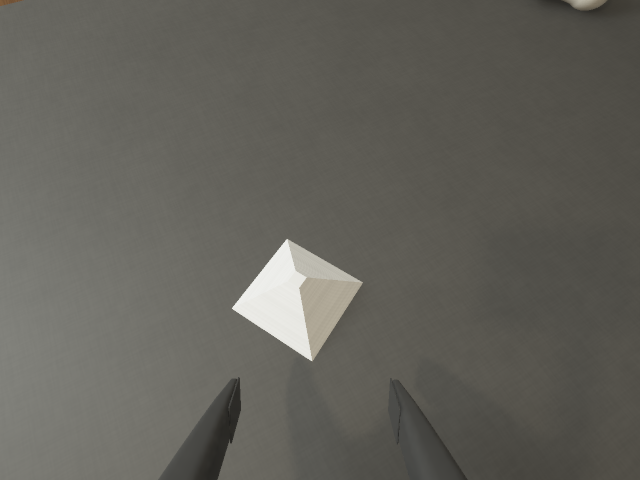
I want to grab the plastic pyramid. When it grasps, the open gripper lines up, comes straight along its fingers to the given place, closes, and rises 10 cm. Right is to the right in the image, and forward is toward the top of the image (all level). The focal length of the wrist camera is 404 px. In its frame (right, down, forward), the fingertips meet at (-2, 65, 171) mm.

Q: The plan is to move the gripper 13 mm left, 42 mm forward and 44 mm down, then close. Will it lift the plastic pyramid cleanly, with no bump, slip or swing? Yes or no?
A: No

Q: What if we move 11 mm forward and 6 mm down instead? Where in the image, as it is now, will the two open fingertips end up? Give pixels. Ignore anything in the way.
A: (245, 370) and (384, 371)

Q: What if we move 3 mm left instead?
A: (232, 393) and (381, 394)
